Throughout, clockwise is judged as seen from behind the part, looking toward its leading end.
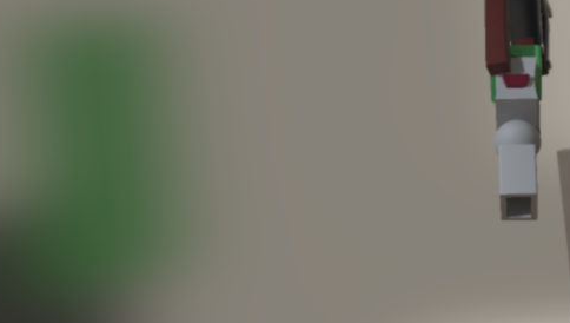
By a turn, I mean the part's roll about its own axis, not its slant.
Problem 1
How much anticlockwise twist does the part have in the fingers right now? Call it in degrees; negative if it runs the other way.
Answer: 15

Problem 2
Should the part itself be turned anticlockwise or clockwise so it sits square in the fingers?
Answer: clockwise
